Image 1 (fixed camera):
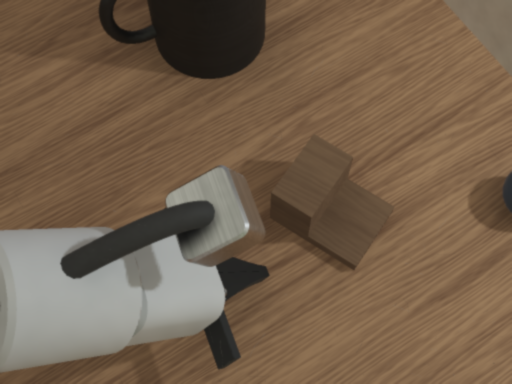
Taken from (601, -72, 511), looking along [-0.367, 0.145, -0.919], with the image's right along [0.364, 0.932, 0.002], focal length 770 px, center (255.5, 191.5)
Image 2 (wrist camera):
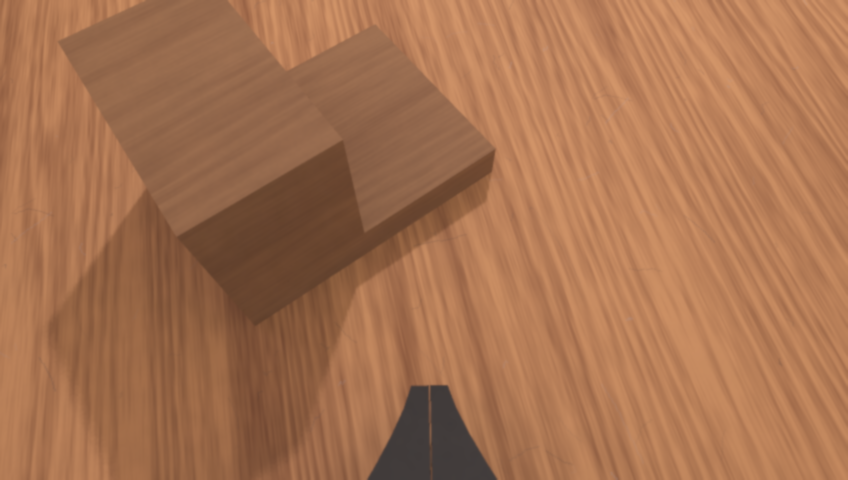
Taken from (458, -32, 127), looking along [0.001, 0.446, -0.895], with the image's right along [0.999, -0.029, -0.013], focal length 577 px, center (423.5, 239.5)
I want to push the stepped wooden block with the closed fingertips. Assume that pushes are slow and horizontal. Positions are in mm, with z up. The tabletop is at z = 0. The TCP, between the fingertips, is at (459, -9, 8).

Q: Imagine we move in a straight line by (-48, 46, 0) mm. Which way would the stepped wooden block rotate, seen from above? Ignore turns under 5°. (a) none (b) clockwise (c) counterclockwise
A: b
